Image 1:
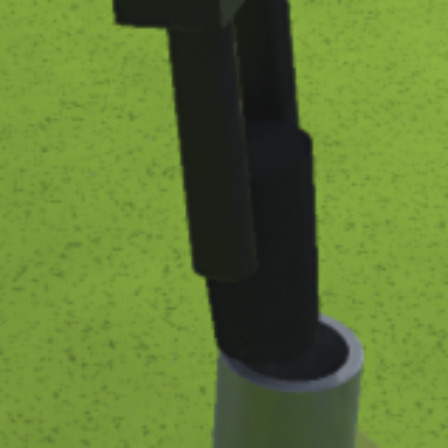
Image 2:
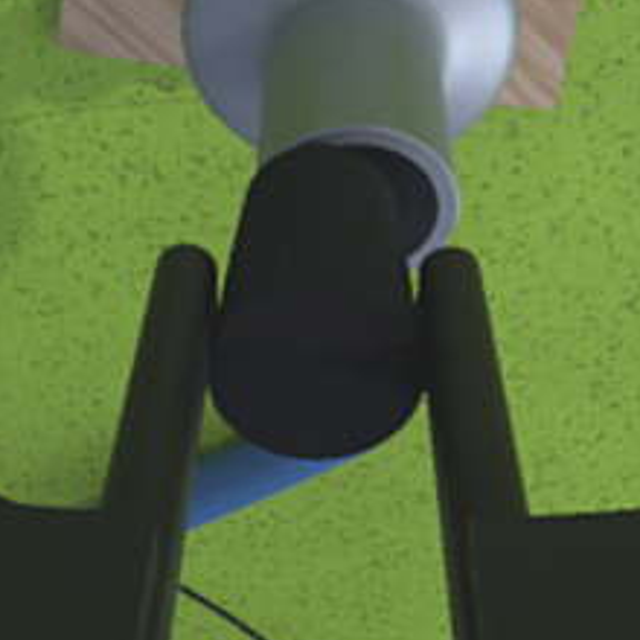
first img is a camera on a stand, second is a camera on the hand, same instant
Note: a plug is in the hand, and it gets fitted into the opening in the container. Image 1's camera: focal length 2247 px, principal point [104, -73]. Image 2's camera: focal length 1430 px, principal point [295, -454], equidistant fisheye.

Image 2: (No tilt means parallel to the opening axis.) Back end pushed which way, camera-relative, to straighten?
Away from the camera.
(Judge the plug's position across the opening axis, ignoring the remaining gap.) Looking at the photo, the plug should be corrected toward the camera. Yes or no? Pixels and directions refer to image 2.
No
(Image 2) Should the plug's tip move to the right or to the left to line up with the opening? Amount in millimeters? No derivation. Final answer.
Right, 5.0 mm
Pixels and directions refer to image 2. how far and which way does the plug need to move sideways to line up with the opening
5.0 mm right
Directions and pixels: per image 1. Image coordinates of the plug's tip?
[267, 335]
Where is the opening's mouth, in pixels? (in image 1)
[290, 347]
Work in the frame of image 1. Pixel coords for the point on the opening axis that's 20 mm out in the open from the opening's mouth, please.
[297, 259]
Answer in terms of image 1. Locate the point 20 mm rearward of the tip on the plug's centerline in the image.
[258, 243]
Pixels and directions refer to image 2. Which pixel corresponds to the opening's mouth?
[356, 210]
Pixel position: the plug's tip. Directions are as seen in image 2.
[318, 211]
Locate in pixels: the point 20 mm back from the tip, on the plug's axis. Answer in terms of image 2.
[317, 285]
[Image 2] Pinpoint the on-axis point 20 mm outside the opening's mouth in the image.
[358, 301]
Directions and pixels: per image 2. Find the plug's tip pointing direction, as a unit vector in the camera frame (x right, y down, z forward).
[0.02, -0.01, 1.00]
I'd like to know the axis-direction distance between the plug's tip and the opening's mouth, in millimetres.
5.0 mm
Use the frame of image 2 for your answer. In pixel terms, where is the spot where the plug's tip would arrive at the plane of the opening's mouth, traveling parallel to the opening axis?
[319, 190]
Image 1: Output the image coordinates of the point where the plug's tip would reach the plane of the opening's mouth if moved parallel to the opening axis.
[266, 356]
